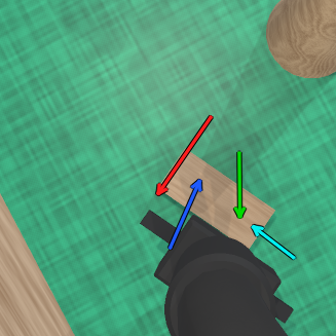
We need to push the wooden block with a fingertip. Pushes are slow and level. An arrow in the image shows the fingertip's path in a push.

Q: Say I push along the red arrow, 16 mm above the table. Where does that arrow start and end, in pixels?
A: From (210, 117) to (158, 193)

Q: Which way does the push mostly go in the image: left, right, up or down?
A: down

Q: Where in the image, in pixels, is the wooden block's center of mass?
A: (216, 198)

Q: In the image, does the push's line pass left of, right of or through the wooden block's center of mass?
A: Left of it

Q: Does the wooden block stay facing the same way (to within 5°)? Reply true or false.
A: false
